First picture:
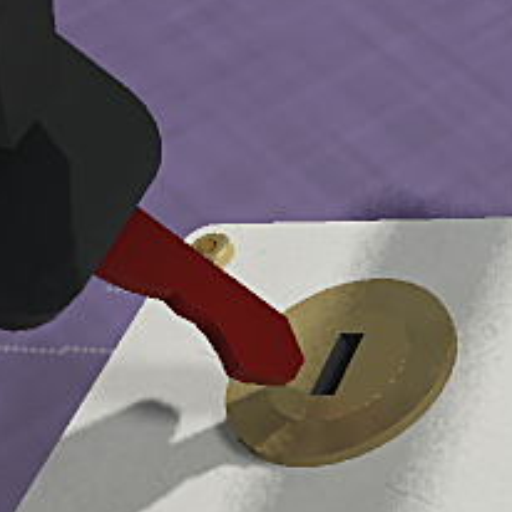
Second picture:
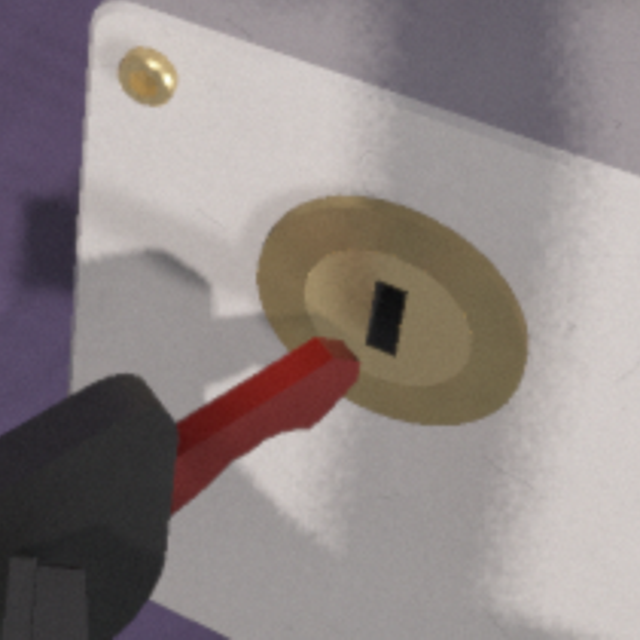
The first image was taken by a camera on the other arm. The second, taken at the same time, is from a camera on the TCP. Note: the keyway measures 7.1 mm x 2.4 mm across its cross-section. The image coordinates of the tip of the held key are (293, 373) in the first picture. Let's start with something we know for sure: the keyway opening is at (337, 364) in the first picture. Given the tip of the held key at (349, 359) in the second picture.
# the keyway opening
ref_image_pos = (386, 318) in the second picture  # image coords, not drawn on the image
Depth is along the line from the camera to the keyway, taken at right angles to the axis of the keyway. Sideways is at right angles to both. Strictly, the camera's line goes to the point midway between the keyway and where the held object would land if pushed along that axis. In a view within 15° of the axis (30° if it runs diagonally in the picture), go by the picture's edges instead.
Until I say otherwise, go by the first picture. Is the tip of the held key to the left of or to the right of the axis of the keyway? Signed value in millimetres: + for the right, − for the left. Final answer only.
-3.5
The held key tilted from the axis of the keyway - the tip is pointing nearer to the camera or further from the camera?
Nearer
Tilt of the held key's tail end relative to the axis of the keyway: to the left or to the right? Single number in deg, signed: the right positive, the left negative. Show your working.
Tip at (293, 373)
20 mm back along its center line: (91, 225)
If it were straight, that would be at (184, 190)
The difference has a component of 102.9 px to the left
At about 13.24 px/mm, that's 102.9 / 13.24 = 7.8 mm
Its tail end leans asin(7.8 / 20) = 23° that way, so its tip points to the right
=> -23
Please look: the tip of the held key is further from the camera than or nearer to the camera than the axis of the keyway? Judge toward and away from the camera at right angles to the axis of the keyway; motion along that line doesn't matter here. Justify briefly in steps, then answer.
The first picture: tip at (293, 373), keyway at (337, 364)
The second picture: tip at (349, 359), keyway at (386, 318)
Let g be the gap along the axis, d the offset away from the first picture's camera, and s the offset to the right in the first picture
s ≈ -3.5 mm
In the first picture it looks 1.1 mm out along the axis: 0.78 g + 0.63 d + 0.01 s = 1.1
In the second picture it looks 3.8 mm out along the axis: 0.76 g - 0.43 d - 0.49 s = 3.8
Solving: g = 2.2 mm, d = -0.9 mm
=> Nearer
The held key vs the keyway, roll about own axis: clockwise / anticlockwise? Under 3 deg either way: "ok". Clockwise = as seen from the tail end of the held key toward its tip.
ok
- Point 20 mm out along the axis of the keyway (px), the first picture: (235, 184)
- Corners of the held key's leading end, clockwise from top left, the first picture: (292, 368), (305, 359), (295, 378), (282, 387)
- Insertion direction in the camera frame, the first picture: [0.31, 0.64, 0.70]
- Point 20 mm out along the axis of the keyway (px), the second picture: (312, 557)
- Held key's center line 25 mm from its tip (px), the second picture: (76, 533)
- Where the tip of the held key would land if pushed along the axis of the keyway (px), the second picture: (357, 337)
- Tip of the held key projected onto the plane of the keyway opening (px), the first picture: (304, 391)
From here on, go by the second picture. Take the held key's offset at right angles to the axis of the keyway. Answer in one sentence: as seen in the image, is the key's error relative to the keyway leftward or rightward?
Its error is leftward.
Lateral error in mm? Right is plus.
-1.6 mm
